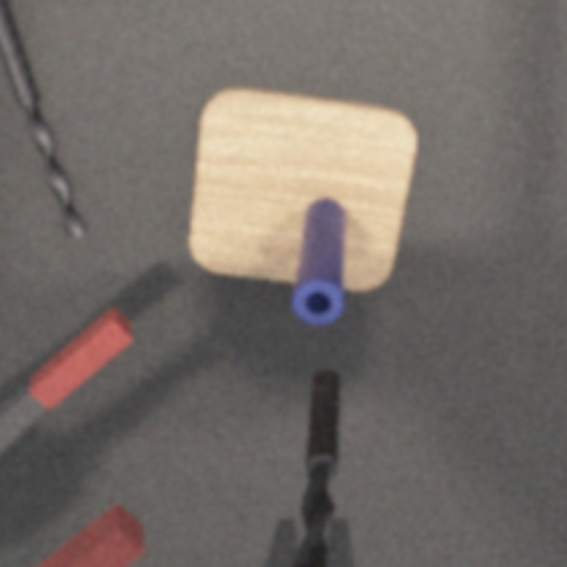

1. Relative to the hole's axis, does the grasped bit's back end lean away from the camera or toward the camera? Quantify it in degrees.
Toward, 2 degrees
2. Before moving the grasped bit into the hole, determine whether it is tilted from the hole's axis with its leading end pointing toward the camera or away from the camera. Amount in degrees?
Away, 2 degrees
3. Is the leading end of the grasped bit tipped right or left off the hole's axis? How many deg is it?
0 degrees
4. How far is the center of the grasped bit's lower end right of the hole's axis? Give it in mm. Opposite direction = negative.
3
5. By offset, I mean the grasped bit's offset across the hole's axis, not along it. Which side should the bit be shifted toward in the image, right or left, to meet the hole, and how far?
Left, 3 mm
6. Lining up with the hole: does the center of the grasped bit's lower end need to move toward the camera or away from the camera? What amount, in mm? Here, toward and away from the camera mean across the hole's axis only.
Toward, 3 mm
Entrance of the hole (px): (318,303)
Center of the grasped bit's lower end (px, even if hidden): (326,380)
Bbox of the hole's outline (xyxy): [304, 291, 331, 315]
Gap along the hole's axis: 30 mm
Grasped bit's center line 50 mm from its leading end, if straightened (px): (318,532)
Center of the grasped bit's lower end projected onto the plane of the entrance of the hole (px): (330,315)
